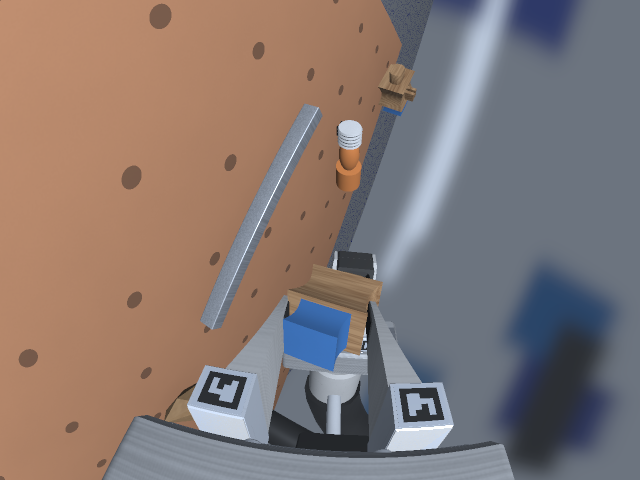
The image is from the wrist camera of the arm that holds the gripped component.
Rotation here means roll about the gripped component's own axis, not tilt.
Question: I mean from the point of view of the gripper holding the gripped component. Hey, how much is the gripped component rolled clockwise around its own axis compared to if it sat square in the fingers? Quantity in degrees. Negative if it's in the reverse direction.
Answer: 1
